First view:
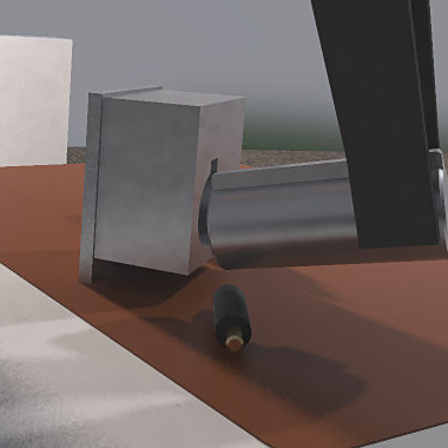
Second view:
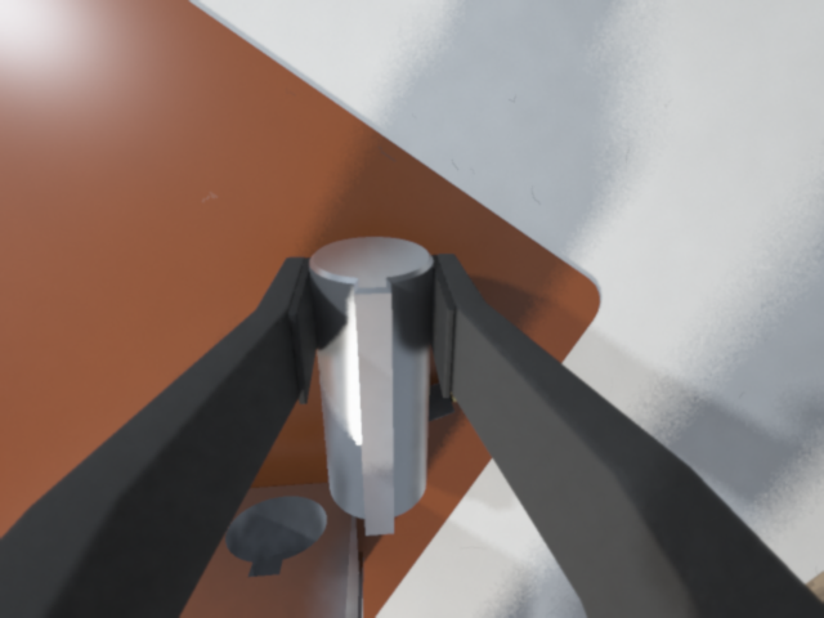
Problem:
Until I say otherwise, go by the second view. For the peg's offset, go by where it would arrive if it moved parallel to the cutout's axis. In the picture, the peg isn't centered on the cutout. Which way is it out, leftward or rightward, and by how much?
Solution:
Rightward, 31.8 mm
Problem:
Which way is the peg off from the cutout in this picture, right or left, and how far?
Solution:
Right, 31.8 mm
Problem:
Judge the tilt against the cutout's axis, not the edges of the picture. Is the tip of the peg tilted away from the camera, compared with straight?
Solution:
Yes
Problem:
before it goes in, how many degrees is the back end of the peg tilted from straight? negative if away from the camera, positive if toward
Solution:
+13°
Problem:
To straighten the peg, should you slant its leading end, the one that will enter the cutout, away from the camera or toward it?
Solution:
toward
